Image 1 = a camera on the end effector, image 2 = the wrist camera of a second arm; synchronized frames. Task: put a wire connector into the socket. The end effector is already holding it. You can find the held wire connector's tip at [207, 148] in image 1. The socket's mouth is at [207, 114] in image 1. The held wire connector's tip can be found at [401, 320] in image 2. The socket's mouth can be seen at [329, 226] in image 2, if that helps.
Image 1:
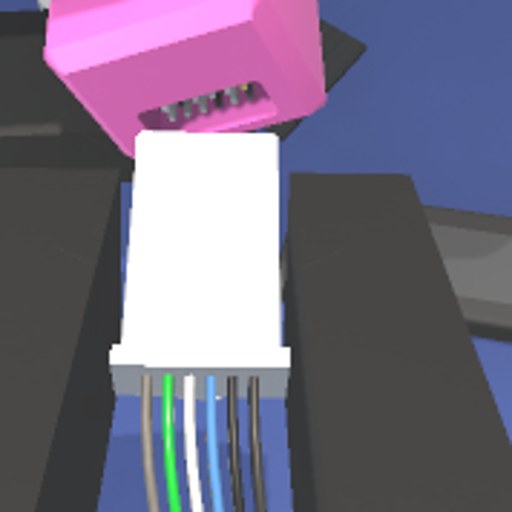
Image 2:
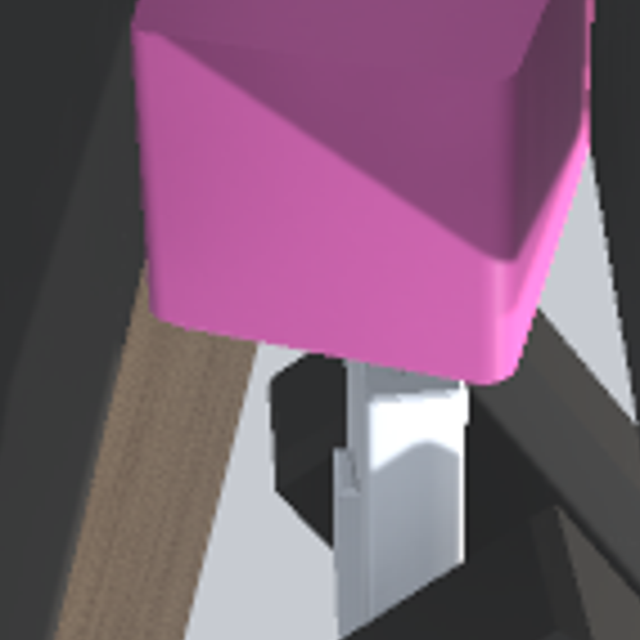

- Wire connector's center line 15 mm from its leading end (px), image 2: [402, 499]
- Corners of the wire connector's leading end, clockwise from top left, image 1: [137, 129], [278, 132], [275, 166], [139, 163]

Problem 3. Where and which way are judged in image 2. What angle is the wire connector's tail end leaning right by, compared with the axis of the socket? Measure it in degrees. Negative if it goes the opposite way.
-1
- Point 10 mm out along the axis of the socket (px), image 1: [208, 186]

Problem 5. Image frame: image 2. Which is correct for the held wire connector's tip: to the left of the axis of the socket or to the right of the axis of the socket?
Right

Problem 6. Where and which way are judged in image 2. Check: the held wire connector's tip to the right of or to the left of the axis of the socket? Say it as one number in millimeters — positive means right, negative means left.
4.6

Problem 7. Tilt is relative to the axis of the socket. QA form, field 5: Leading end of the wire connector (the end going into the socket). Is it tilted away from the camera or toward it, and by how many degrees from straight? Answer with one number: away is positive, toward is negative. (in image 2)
2°

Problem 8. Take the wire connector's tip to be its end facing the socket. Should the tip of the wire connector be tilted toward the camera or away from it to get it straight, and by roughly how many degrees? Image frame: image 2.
Toward the camera, 2°
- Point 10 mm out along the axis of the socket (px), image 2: [334, 348]

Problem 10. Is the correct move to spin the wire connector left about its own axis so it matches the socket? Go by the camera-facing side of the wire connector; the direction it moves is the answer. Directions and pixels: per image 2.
Yes
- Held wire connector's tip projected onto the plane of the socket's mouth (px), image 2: [399, 220]
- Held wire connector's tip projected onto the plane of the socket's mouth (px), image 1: [207, 89]
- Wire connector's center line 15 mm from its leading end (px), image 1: [203, 272]

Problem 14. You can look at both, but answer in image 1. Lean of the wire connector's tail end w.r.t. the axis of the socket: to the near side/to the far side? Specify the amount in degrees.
1 deg to the far side
